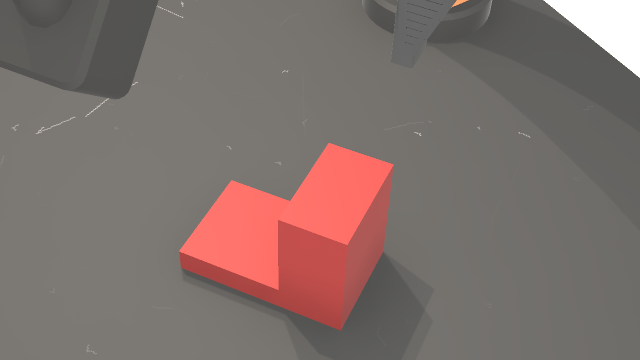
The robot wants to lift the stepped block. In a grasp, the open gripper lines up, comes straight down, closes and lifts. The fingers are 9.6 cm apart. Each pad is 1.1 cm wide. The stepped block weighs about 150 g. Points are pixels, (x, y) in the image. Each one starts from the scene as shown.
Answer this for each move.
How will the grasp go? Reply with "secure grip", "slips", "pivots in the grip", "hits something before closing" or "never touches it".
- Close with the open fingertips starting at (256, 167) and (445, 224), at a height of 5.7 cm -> secure grip
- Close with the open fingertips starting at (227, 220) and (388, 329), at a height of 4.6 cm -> slips
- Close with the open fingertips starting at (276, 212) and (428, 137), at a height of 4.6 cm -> slips
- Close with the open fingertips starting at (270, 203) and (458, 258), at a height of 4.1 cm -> secure grip
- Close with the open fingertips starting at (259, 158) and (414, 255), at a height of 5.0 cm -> secure grip
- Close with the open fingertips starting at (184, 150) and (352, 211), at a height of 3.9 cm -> hits something before closing
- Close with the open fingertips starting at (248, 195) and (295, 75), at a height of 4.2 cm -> never touches it
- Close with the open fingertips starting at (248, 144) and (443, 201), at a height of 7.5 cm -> never touches it
